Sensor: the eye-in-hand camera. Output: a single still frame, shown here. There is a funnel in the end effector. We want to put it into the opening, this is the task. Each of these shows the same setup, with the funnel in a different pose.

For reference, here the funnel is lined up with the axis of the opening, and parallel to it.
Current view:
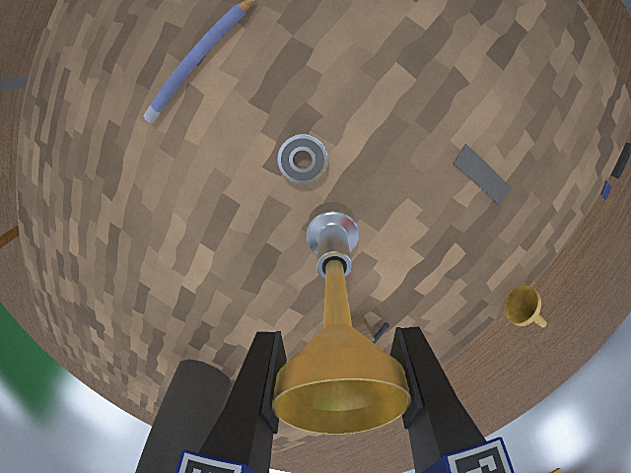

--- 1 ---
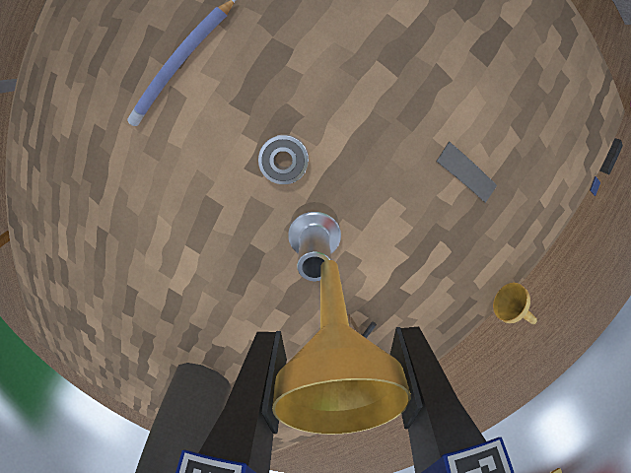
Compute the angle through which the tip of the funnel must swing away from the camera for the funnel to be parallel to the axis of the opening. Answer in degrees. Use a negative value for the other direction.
0
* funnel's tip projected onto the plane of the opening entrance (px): (329, 267)
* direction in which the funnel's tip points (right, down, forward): [-0.03, -0.44, 0.90]
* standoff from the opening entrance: 0.2 mm

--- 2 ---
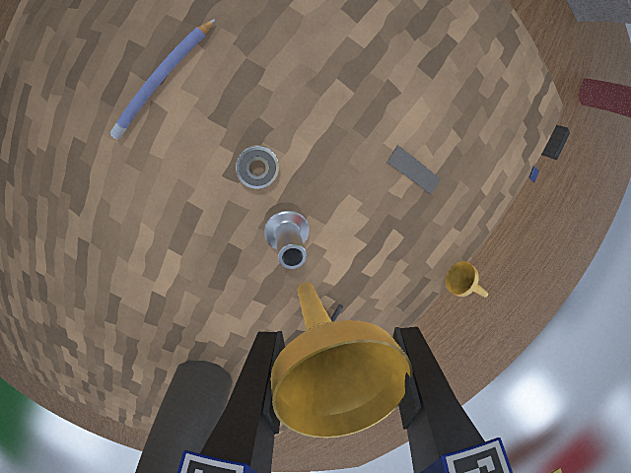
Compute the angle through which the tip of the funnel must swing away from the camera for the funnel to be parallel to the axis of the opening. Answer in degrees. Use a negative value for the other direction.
-16
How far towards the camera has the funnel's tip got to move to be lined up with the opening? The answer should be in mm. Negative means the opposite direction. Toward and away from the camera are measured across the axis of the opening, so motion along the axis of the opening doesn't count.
3.2
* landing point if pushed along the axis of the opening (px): (297, 260)
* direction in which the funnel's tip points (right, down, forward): [-0.20, -0.19, 0.96]
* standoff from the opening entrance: 31.0 mm
